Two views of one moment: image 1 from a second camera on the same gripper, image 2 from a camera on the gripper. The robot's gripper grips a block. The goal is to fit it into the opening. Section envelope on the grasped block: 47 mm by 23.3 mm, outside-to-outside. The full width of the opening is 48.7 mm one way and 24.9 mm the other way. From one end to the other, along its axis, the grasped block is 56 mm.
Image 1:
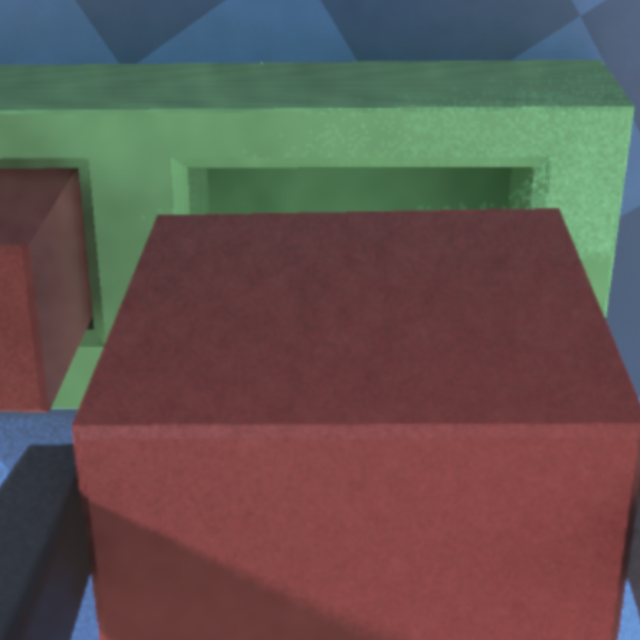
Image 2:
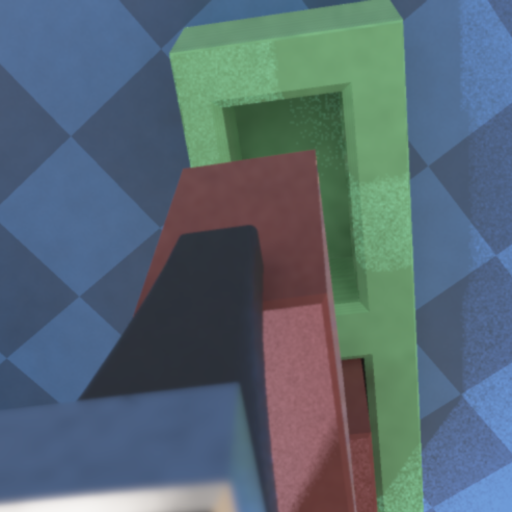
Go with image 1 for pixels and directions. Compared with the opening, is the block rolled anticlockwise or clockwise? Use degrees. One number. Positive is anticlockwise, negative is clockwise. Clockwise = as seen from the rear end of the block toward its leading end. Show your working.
Across its leading end, its midline runs from [172, 304] to [542, 299]
Matched to the opening, that would run from [172, 301] to [542, 302]
So it's rolled about 1° anticlockwise
Answer: 1
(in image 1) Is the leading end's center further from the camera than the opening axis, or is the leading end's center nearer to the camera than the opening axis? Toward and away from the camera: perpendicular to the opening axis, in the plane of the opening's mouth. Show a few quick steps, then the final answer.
Image 1: leading end at [355, 301], opening at [357, 257]
Image 2: leading end at [269, 278], opening at [295, 214]
Let g be the gap along the axis, d the offset away from image 1's camera, and s the offset to the right in image 1
s ≈ -0.3 mm
In image 1 it looks 5.4 mm out along the axis: 0.34 g + 0.94 d = 5.4
In image 2 it looks 11.8 mm out along the axis: 0.37 g - 0.11 d - 0.92 s = 11.8
Solving: g = 29.7 mm, d = -5.0 mm
Answer: Nearer
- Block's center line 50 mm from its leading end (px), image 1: [354, 514]
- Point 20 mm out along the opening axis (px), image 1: [357, 310]
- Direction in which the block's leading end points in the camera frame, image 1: [0.07, -0.54, 0.84]
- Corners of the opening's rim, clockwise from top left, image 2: [221, 110], [342, 93], [360, 305], [255, 316]
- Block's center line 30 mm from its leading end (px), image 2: [264, 362]
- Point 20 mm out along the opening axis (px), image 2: [295, 251]
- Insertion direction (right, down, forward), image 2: [0.03, -0.54, 0.84]
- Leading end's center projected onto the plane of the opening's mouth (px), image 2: [271, 218]
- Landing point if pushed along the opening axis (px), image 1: [355, 221]
